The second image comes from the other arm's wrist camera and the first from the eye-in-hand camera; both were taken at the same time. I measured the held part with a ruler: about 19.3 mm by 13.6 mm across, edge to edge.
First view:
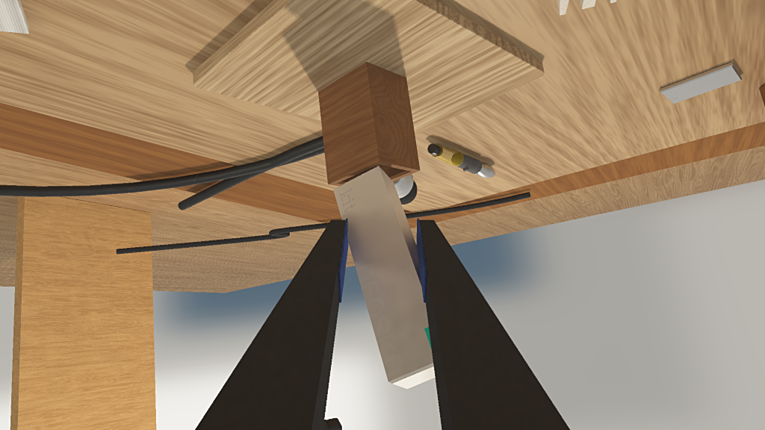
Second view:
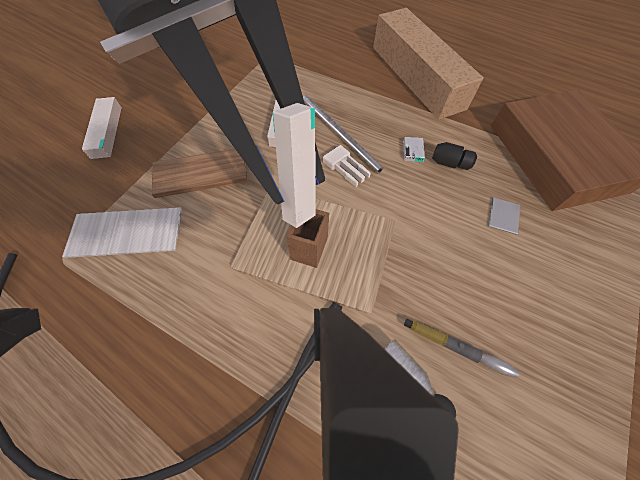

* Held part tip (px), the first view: [363, 184]
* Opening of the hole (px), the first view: [373, 177]
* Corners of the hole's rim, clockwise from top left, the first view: [339, 183], [379, 165], [408, 171], [369, 187]
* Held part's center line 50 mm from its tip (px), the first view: [402, 303]
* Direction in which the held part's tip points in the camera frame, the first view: [-0.27, -0.81, 0.52]
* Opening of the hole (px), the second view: [308, 224]
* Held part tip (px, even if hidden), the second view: [299, 218]
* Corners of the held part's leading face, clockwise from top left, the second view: [284, 220], [301, 209], [314, 216], [296, 227]
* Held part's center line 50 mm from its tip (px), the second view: [296, 151]
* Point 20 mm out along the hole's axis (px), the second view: [307, 208]
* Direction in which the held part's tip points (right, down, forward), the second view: [0.01, 0.75, 0.66]
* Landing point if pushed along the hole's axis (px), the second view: [299, 221]
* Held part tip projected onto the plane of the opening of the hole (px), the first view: [362, 174]
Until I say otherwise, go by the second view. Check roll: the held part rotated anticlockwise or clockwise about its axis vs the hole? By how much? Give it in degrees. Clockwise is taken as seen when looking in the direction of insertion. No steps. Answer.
Clockwise, 23 degrees
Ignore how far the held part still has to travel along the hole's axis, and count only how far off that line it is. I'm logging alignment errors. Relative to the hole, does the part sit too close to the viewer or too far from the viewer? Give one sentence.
It sits too far from the viewer.
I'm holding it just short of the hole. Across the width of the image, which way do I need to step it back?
To the right.
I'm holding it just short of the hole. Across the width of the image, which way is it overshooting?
To the left.
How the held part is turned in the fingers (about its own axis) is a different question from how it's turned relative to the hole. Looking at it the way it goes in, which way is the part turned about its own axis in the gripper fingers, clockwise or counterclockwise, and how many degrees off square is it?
25° counterclockwise
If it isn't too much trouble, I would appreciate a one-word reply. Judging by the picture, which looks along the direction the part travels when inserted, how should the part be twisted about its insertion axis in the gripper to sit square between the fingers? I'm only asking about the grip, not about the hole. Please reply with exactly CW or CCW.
CW
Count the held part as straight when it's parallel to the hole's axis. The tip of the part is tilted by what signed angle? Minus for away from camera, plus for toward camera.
+21°
